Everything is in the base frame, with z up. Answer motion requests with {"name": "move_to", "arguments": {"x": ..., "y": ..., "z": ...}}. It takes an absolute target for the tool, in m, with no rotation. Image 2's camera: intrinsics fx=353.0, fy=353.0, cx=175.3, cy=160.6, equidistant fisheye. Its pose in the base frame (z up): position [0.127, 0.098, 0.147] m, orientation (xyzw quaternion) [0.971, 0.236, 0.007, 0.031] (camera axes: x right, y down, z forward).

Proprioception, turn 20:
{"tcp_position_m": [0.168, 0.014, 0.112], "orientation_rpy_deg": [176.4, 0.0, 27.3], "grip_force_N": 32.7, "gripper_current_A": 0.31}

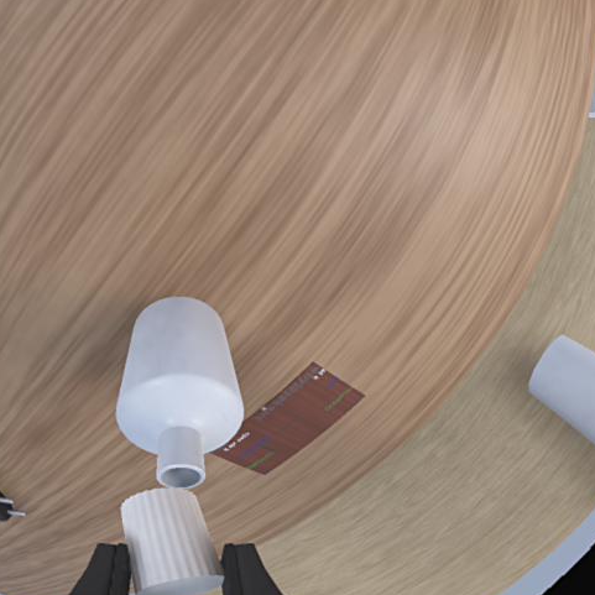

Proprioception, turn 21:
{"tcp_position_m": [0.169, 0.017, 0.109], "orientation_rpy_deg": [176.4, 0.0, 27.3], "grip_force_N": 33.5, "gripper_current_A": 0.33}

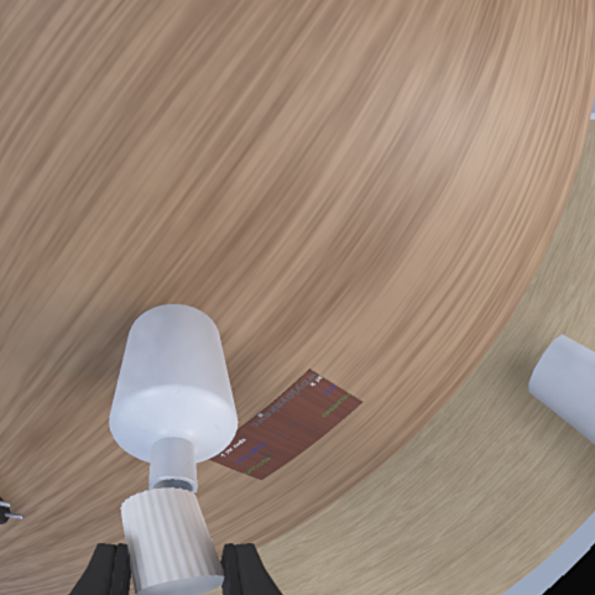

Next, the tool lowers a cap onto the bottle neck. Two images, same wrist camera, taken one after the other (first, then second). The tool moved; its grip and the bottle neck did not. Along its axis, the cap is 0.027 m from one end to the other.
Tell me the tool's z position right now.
0.109
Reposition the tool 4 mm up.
{"name": "move_to", "arguments": {"x": 0.169, "y": 0.017, "z": 0.113}}
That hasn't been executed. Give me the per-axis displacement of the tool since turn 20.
[0.001, 0.003, -0.003]
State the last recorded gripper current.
0.33 A
